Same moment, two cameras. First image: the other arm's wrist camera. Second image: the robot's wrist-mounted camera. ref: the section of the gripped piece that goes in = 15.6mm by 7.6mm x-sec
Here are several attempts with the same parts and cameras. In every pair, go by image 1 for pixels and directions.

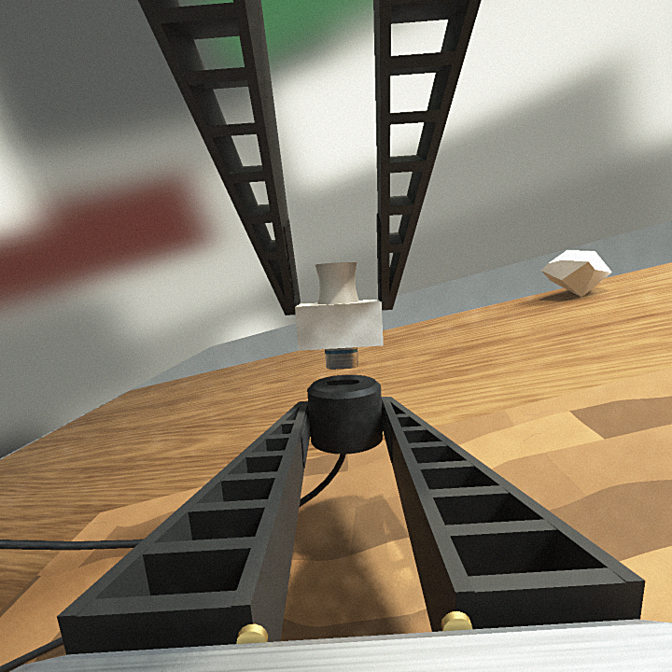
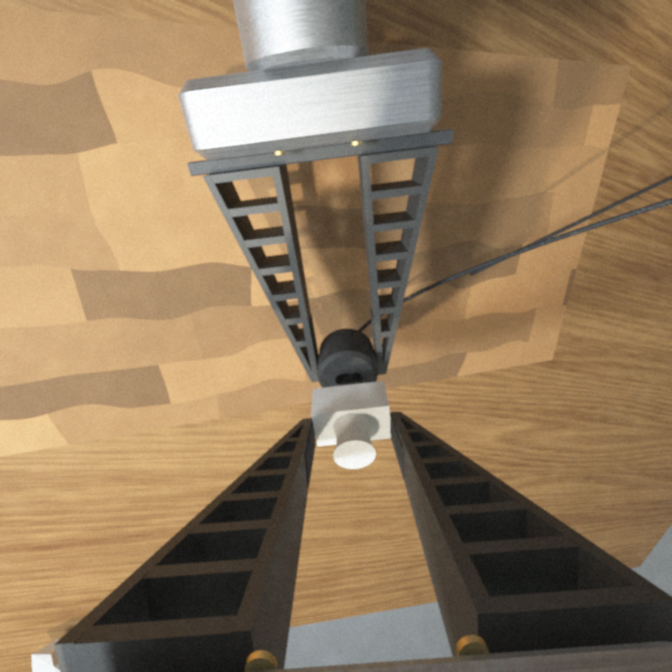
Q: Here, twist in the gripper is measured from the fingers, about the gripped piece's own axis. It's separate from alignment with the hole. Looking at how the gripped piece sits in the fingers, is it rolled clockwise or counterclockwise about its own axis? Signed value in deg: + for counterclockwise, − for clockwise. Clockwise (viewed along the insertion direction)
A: +3

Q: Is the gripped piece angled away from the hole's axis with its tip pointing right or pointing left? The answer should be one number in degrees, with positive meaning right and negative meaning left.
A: 0

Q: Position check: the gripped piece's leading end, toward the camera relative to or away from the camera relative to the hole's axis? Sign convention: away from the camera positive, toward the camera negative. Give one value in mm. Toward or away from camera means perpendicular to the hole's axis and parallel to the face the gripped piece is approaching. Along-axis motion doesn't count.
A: 0

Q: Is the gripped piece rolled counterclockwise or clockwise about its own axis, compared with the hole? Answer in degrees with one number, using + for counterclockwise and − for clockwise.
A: 0

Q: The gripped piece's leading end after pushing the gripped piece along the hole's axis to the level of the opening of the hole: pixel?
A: (343, 382)

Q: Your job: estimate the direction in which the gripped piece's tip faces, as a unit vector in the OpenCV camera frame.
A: [0.06, 0.99, 0.15]

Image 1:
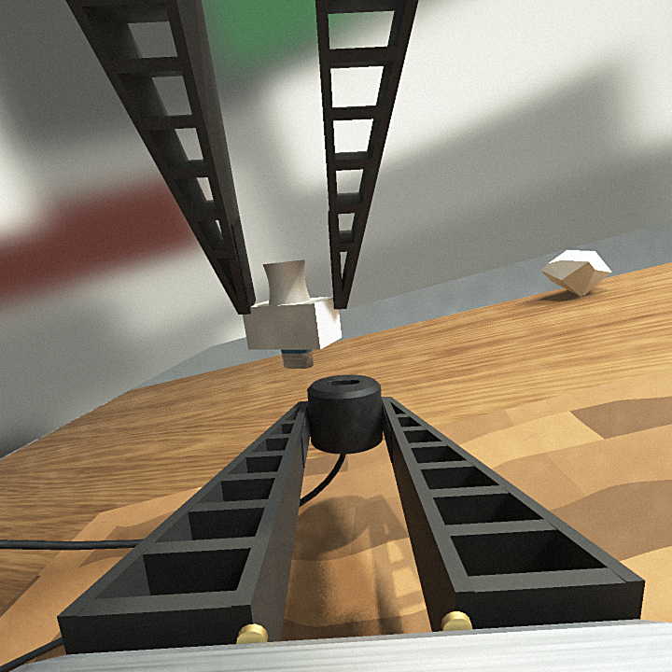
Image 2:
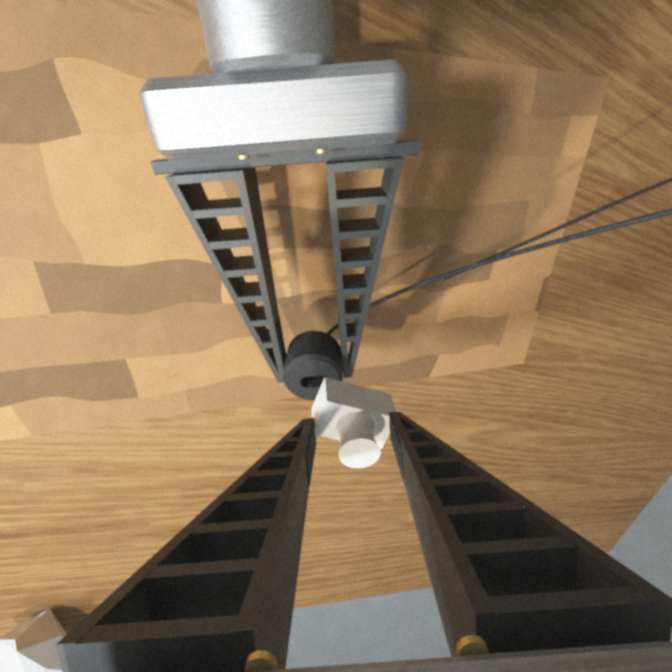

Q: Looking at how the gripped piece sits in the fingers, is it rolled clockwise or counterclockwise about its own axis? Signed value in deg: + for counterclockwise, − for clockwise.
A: -25

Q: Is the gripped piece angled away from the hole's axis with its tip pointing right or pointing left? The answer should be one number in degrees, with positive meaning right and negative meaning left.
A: +3

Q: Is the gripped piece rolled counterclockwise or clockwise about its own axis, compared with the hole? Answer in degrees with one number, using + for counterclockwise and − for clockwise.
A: -25

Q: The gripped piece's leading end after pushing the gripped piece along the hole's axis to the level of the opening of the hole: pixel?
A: (300, 385)

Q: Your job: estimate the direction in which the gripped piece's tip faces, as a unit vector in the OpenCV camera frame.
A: [0.11, 0.97, 0.21]

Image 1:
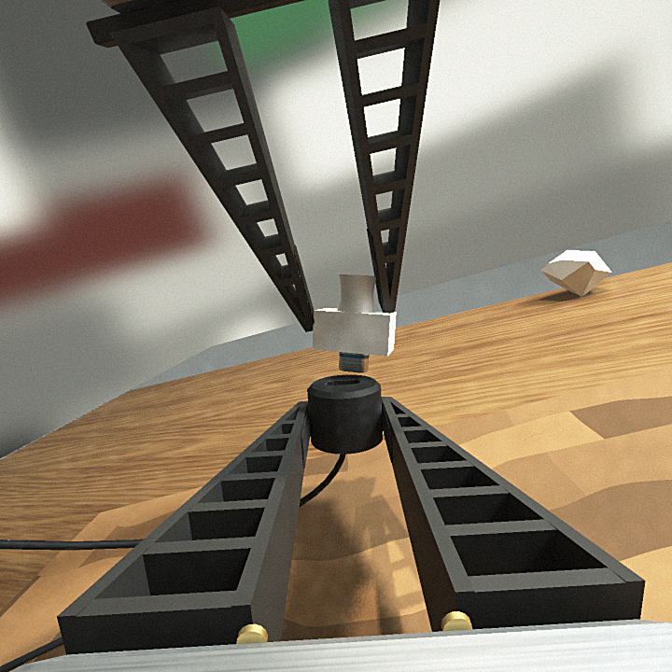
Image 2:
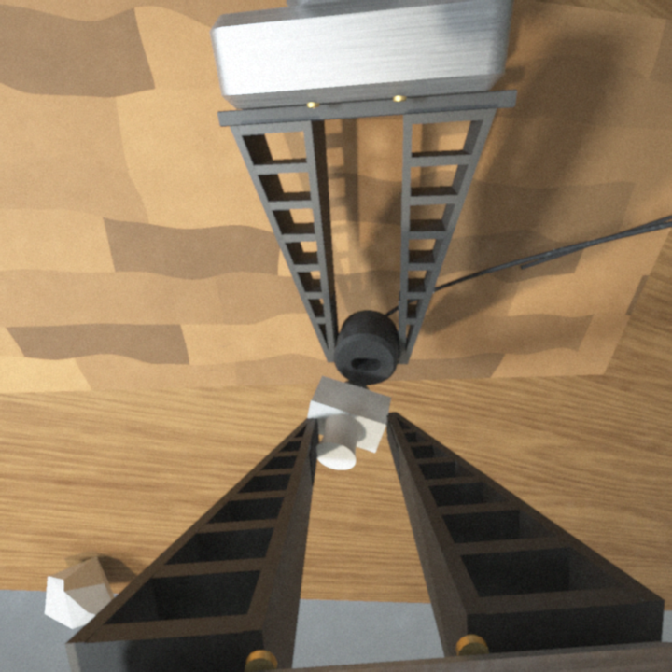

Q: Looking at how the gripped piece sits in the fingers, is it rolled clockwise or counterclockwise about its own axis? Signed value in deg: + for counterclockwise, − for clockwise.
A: -15

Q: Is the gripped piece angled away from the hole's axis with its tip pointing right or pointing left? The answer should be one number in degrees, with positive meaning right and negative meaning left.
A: -6

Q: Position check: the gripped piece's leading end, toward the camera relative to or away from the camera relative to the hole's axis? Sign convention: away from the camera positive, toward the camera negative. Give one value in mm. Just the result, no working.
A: +15

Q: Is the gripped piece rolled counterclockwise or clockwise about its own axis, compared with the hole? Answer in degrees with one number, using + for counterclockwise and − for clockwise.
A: -16

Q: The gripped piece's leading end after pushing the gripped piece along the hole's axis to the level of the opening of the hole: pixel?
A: (353, 374)

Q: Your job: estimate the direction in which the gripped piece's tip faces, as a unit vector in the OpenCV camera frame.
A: [-0.05, 0.99, 0.15]

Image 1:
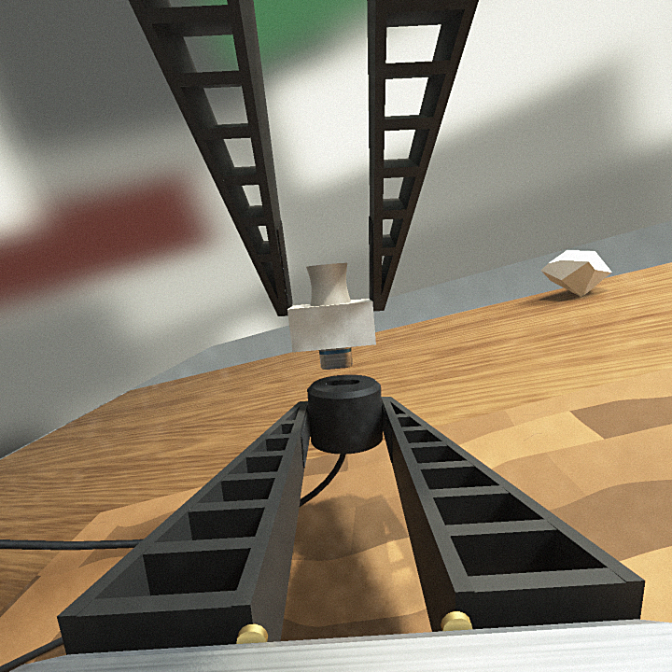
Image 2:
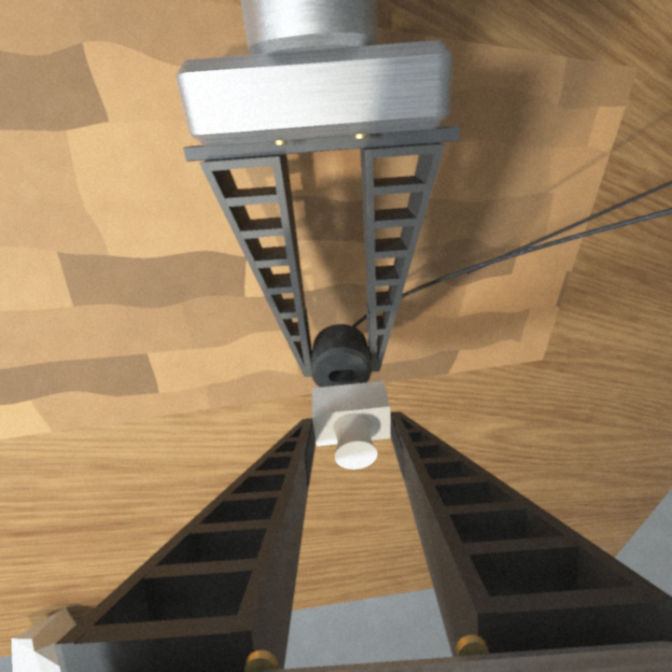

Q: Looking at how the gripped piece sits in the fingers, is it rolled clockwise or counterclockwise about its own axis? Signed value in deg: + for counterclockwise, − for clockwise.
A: 0

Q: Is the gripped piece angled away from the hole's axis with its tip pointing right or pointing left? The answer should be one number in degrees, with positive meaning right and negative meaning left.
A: +2

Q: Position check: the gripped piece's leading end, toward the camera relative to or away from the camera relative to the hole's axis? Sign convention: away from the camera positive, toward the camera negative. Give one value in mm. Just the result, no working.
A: +3

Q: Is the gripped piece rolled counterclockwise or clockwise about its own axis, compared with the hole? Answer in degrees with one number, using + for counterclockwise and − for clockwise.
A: 0

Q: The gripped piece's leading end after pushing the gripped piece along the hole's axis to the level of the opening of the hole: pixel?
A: (337, 381)

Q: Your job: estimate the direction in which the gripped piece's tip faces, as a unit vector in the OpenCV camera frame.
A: [0.09, 0.98, 0.17]
